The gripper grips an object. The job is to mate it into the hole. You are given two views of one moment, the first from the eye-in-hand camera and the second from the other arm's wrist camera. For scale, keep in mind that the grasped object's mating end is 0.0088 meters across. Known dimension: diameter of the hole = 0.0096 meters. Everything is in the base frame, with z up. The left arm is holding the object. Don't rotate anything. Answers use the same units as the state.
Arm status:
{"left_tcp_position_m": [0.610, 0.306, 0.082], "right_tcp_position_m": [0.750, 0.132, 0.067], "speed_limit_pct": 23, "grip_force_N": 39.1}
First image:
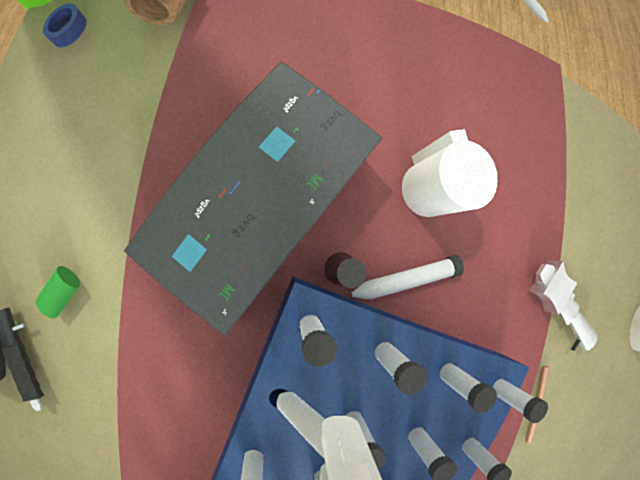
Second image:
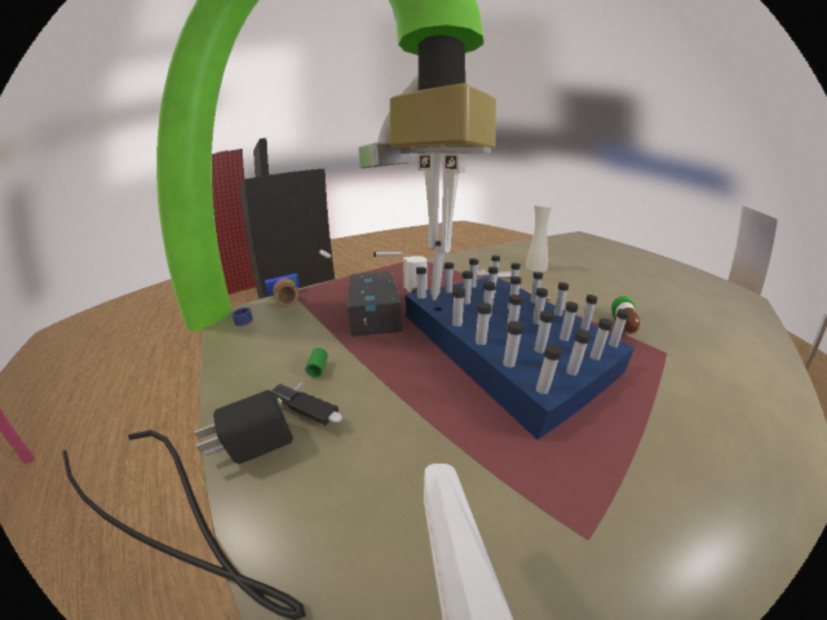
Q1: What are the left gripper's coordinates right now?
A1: [0.610, 0.306, 0.082]
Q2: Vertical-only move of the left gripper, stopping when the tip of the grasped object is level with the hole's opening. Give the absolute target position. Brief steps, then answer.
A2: Now at [0.610, 0.306, 0.082]
Move by [0.000, 0.000, -0.008]
x: 0.610 + 0.000 = 0.610
y: 0.306 + 0.000 = 0.306
z: 0.082 - 0.008 = 0.074
Answer: [0.610, 0.306, 0.074]
